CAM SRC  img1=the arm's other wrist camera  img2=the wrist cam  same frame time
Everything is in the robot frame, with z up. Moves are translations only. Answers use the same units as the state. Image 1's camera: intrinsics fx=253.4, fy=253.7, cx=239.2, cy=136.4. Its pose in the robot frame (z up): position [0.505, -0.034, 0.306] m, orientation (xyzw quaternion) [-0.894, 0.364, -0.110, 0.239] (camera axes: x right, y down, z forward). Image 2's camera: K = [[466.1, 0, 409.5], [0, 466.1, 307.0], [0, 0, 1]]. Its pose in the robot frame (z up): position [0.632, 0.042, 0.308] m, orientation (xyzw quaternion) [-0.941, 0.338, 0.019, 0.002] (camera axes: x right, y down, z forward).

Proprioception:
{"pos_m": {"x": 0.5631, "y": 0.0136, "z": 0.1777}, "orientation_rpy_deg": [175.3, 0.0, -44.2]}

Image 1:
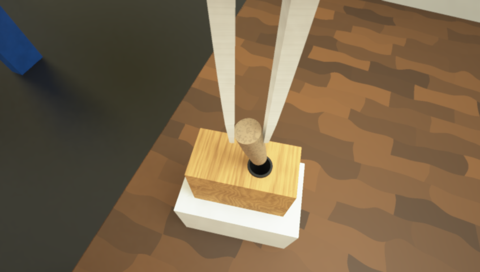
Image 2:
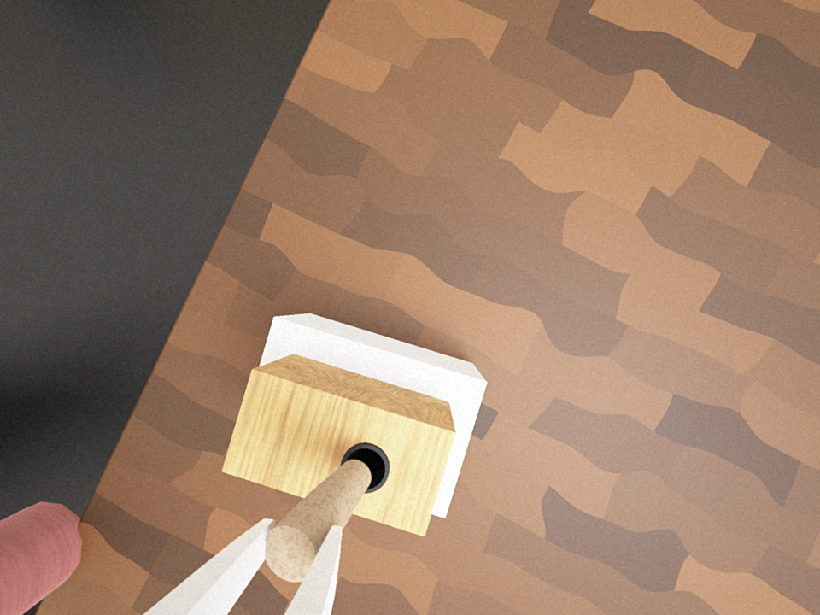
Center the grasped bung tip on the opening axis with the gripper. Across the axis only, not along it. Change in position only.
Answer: {"x": 0.0004, "y": -0.0023, "z": 0.0000}
